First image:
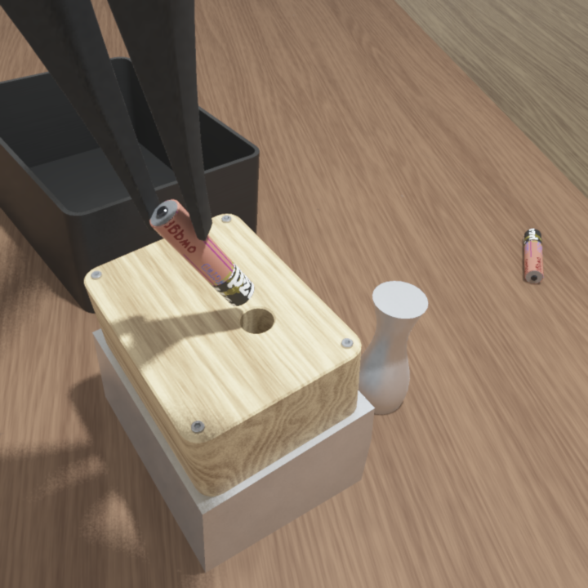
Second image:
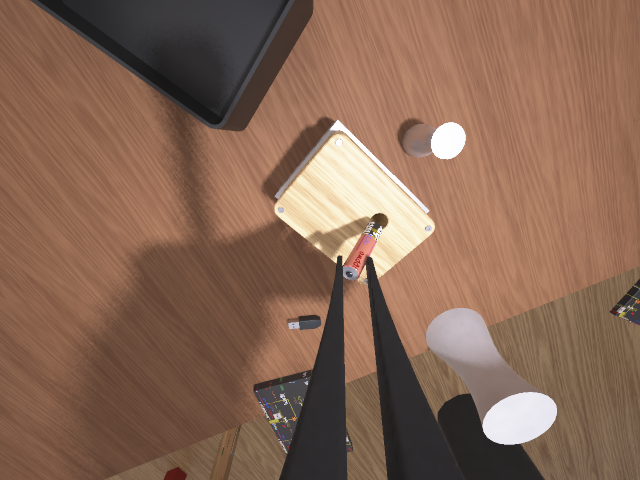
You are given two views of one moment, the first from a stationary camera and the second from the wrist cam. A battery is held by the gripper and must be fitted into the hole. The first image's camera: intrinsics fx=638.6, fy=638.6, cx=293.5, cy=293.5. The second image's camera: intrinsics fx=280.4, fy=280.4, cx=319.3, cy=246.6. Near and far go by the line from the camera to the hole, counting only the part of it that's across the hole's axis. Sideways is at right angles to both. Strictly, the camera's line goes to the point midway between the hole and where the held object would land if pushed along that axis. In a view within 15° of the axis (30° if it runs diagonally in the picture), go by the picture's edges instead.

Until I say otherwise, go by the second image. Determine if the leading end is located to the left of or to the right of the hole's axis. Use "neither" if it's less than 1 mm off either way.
left
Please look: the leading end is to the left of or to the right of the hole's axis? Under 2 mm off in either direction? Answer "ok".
left
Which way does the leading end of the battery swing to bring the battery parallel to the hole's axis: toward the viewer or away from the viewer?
away
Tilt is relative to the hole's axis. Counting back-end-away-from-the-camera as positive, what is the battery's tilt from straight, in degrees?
3.4 degrees
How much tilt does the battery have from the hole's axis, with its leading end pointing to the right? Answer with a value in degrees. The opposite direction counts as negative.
26.2
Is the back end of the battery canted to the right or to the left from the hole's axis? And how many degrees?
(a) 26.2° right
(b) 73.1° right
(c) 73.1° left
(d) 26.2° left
d
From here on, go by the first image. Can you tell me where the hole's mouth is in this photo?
(256, 319)
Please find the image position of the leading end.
(241, 293)
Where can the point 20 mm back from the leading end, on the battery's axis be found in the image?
(209, 260)
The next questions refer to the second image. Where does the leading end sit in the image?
(374, 228)
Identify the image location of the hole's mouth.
(379, 222)
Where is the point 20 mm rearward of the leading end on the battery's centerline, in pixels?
(364, 247)
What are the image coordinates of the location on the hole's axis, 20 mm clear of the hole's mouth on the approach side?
(383, 233)
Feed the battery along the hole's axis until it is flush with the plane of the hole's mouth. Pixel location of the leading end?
(372, 221)
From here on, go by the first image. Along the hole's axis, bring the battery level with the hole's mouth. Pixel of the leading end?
(244, 317)
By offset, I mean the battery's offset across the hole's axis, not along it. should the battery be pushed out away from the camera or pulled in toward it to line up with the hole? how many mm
pulled in toward the camera, 1.7 mm
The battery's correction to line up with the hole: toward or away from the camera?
Toward
